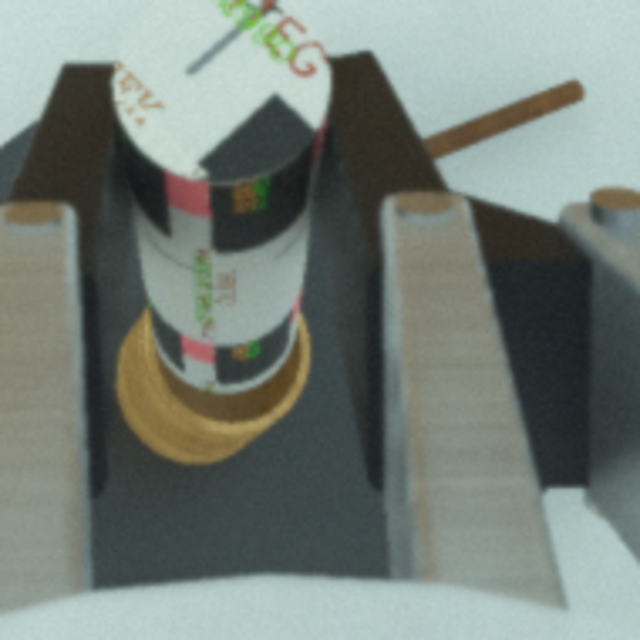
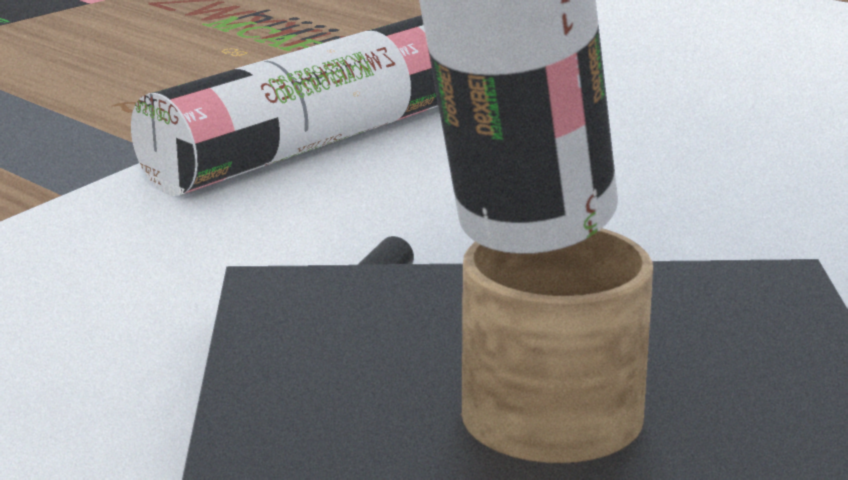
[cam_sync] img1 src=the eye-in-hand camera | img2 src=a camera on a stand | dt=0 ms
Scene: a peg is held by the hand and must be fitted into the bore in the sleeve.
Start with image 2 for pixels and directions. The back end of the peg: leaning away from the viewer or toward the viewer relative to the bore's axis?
Toward
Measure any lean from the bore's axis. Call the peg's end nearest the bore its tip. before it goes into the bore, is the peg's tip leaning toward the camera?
no
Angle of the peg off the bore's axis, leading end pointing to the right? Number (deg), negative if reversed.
8
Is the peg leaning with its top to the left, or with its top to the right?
Top to the left
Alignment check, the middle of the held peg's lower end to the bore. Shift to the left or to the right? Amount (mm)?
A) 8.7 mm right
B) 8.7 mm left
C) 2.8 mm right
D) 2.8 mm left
C
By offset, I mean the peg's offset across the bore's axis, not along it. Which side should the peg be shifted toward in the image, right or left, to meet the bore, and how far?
Right, 2.8 mm
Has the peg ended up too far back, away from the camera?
No
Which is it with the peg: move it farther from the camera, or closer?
Move it farther from the camera, 1.1 mm.
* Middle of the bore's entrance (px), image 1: (228, 343)
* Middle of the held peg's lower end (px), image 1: (223, 317)
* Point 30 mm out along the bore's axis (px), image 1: (283, 286)
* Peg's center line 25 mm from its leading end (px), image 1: (223, 263)
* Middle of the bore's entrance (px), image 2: (557, 258)
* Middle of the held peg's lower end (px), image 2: (537, 205)
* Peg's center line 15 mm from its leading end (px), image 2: (523, 104)
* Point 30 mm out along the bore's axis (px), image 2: (565, 36)
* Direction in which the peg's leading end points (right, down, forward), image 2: [0.16, 0.81, 0.56]
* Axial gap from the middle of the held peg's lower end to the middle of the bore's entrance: 7.8 mm
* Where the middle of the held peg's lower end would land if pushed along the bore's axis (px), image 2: (536, 261)
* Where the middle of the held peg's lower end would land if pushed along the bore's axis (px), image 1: (211, 331)
